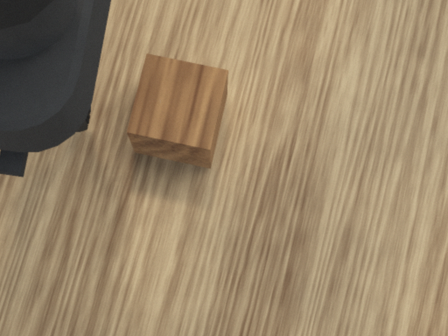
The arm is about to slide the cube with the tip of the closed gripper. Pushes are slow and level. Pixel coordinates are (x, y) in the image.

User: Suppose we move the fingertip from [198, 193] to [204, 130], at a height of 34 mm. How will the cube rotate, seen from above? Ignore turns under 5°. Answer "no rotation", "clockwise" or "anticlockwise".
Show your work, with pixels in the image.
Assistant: In the image, it goes mostly up.
The center of mass is at [179, 112]. Projected to the push's height, it's at [178, 103].
The push's line passes right of the center of mass.
Pushing up, right of the center of mass, turns it counterclockwise.
Answer: anticlockwise
